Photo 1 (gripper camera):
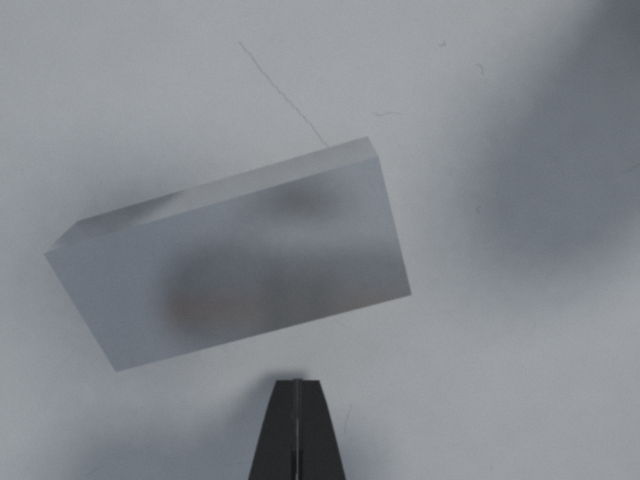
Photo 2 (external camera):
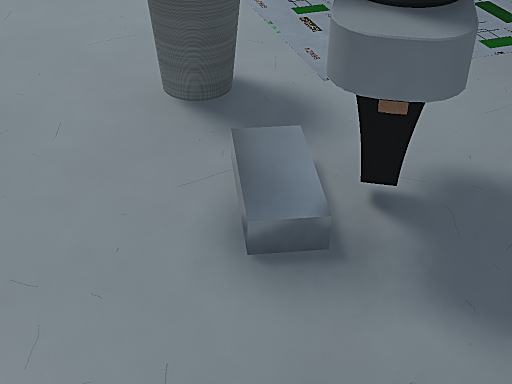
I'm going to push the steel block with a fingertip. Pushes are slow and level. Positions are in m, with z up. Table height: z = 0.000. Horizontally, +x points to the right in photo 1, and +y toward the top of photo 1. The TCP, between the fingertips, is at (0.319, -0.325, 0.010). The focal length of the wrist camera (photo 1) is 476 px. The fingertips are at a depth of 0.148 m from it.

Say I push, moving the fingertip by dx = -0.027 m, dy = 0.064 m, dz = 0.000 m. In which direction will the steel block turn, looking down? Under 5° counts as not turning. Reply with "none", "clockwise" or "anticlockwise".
clockwise

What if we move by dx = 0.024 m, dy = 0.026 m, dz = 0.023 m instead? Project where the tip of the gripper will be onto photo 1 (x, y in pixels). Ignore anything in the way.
(394, 384)

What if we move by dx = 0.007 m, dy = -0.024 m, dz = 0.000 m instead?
(318, 455)

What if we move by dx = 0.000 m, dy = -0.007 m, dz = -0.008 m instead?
(298, 398)

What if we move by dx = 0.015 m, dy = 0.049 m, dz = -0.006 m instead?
(347, 249)
